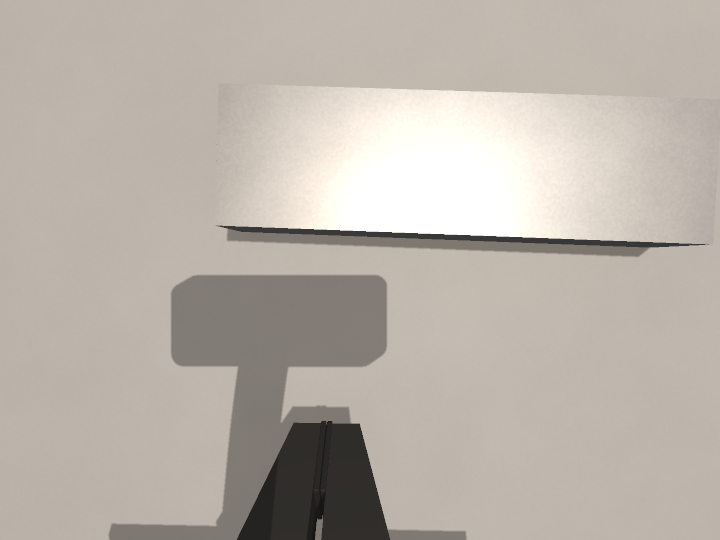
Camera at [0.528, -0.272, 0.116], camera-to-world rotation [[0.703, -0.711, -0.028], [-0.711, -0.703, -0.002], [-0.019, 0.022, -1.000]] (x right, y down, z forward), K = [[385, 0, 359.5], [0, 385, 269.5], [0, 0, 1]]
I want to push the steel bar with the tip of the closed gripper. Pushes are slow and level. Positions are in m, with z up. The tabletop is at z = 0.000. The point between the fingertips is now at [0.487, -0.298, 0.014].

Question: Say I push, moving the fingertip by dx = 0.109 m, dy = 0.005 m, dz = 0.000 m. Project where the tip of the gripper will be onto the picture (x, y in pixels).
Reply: [609, 127]

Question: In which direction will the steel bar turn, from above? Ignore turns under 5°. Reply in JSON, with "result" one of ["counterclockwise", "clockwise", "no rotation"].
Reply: {"result": "counterclockwise"}

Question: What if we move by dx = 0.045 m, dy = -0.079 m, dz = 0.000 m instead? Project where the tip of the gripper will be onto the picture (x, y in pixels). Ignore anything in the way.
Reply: [660, 526]
